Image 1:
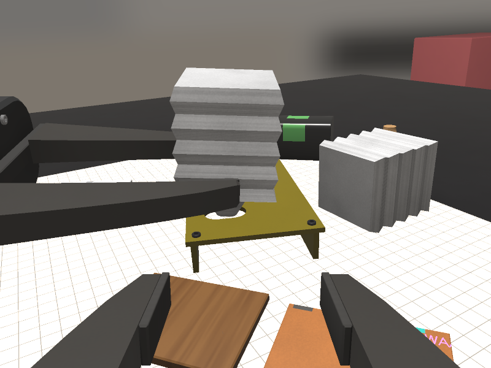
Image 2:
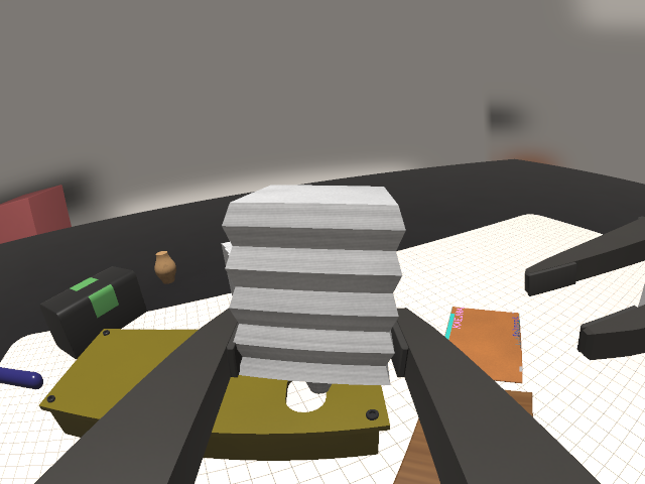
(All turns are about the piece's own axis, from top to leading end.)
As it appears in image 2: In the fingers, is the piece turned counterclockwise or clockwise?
clockwise
